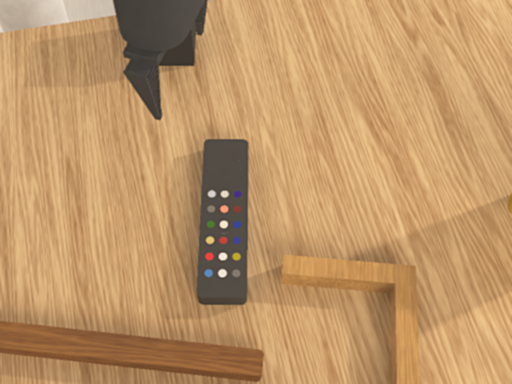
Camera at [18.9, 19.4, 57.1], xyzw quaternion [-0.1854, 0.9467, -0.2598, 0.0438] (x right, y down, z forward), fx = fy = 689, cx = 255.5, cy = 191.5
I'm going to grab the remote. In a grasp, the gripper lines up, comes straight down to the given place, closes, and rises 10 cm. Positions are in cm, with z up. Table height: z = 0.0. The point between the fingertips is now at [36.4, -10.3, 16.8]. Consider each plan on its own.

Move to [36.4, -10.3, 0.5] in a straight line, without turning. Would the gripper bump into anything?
Yes.

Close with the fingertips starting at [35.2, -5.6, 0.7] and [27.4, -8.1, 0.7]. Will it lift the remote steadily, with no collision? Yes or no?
Yes

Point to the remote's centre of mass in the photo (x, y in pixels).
[224, 217]

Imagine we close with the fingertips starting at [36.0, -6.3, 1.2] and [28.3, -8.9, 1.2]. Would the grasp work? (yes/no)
yes

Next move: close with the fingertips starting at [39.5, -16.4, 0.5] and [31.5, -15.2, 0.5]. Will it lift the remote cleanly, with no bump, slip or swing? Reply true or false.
false

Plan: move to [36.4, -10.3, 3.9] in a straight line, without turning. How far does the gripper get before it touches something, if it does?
All the way

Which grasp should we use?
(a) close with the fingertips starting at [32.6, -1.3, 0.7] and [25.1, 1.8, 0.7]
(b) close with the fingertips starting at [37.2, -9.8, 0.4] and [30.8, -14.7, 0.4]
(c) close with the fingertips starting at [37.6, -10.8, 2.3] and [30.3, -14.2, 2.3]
(b)

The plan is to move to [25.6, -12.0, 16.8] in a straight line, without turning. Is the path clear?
Yes.

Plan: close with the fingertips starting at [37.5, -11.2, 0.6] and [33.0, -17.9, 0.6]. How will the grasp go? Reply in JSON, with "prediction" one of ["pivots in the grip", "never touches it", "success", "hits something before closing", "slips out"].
{"prediction": "slips out"}

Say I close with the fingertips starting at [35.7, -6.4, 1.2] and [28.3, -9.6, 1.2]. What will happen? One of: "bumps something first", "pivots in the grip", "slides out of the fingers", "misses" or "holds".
holds

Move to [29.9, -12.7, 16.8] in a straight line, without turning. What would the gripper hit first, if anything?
Nothing

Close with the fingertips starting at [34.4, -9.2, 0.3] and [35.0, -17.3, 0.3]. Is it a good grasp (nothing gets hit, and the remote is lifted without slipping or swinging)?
No

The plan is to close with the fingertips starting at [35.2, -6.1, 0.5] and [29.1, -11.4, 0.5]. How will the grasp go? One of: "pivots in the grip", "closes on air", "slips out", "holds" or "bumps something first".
holds

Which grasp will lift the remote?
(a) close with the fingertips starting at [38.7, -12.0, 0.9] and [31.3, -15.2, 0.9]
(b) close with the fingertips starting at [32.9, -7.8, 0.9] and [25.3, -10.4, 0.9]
(a)
